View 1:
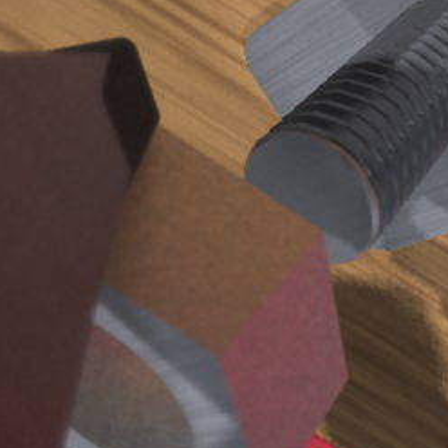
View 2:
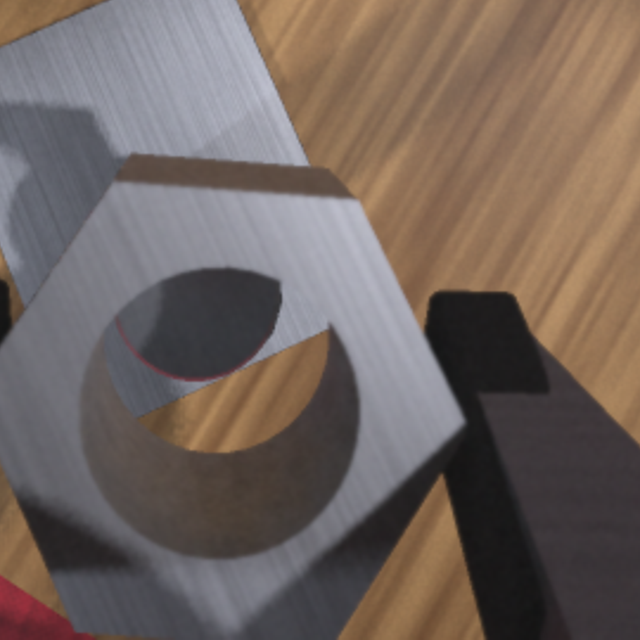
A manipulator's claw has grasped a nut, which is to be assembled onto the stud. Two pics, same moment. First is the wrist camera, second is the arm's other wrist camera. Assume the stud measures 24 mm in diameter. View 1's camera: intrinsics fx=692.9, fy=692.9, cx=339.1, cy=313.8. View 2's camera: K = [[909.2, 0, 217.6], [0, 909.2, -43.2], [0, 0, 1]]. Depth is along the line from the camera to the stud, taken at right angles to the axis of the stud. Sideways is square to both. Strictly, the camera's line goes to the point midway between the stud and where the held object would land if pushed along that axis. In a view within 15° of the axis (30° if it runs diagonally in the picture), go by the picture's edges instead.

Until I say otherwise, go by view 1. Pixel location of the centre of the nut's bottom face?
[203, 281]

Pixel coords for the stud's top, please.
[306, 204]

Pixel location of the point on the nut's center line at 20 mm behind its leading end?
[99, 390]

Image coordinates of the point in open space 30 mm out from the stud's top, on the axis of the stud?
[187, 333]

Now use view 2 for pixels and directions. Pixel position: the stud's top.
[195, 295]

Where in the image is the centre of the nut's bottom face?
[216, 335]

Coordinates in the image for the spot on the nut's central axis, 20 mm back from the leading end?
[219, 409]

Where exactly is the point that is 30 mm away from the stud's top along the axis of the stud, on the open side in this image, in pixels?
[189, 369]

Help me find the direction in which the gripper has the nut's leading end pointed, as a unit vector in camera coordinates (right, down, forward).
[-0.02, 0.09, 1.00]

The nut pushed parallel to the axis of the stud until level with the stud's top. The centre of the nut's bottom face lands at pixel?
[215, 283]

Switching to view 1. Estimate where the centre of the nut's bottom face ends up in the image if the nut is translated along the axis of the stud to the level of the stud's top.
[294, 187]

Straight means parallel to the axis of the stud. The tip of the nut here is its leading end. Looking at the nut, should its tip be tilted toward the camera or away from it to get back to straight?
toward

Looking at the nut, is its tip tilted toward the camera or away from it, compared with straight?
away

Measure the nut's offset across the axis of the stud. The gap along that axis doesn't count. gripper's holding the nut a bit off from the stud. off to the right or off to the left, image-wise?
to the left

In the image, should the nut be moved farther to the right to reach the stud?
Yes

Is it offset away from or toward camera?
Toward

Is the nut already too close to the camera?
Yes
